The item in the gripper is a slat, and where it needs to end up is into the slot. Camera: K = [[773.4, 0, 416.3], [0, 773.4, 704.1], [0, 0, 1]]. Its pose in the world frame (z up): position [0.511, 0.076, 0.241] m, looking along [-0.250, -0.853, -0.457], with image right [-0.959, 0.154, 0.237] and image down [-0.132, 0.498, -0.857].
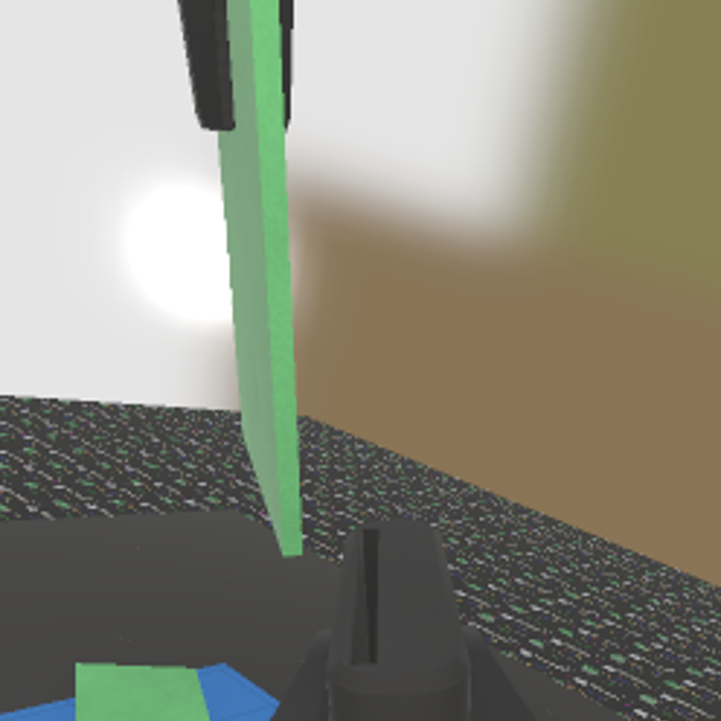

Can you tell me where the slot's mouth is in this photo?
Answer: (367, 581)
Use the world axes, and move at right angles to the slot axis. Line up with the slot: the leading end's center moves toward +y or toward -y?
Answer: +y
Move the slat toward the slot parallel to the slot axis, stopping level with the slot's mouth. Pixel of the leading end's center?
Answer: (274, 544)
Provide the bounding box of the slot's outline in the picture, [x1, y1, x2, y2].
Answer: [350, 527, 378, 664]
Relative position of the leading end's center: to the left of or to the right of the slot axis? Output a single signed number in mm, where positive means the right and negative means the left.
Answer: -17.5
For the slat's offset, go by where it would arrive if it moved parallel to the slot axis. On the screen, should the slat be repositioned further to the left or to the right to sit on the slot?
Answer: It should be repositioned further to the right.
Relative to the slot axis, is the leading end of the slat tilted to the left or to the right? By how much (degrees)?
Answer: 2.9° left
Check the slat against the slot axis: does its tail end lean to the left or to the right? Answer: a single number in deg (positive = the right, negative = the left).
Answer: +2.9
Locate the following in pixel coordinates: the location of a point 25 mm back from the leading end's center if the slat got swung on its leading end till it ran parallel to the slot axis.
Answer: (252, 350)
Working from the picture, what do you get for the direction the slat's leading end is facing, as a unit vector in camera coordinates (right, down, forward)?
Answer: [-0.04, 0.82, 0.57]
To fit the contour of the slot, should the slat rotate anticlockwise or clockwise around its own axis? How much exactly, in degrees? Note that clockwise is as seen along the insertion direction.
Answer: 13.8° clockwise
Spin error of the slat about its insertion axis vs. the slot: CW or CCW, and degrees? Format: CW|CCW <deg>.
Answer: CCW 13.8
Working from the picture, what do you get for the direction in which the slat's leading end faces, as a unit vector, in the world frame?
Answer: [-0.21, -0.09, -0.97]
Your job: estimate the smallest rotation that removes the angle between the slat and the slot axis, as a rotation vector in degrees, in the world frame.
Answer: [7, 3, -2]
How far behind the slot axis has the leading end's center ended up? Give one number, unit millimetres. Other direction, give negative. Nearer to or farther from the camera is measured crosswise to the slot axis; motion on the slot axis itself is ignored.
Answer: +26.6
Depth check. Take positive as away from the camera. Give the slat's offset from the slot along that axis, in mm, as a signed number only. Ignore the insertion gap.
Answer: +26.6
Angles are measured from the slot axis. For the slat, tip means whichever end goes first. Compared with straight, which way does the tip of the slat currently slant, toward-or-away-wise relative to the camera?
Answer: Away from the camera
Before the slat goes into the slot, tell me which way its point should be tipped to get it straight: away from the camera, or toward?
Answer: Toward
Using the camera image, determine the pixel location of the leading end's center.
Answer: (267, 485)
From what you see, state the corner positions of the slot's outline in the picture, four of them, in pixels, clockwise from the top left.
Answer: (362, 527), (378, 527), (375, 663), (350, 664)
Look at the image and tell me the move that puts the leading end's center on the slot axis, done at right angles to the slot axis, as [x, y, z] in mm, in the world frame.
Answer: [-16.3, 26.8, 5.2]
